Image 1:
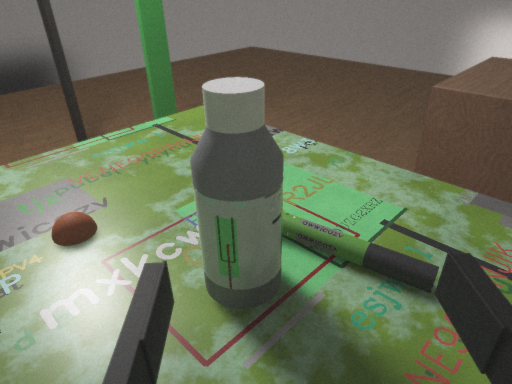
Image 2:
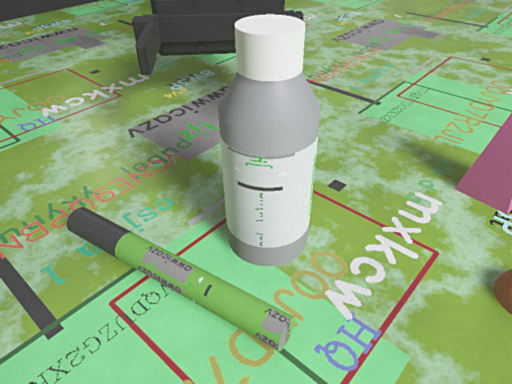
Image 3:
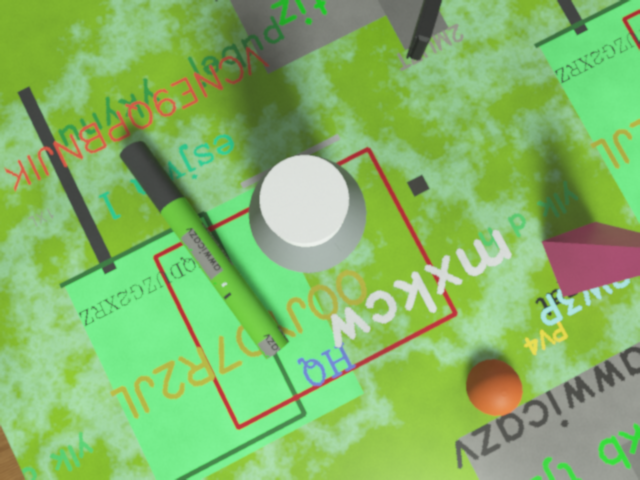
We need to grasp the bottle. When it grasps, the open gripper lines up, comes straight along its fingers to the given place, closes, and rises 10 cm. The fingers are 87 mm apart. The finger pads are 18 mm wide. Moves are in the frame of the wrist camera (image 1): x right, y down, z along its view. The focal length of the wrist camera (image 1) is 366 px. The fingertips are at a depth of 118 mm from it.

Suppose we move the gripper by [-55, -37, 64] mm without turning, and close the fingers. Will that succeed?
No.

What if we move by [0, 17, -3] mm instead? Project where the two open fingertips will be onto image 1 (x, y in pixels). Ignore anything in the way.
[168, 337] and [446, 328]

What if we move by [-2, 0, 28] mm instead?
[182, 264] and [400, 257]

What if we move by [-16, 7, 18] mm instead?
[139, 287] and [373, 280]

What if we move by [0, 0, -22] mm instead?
[150, 302] and [483, 292]

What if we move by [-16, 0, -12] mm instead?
[104, 291] and [404, 282]

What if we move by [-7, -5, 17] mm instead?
[162, 256] and [398, 249]

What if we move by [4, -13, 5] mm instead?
[187, 238] and [446, 230]
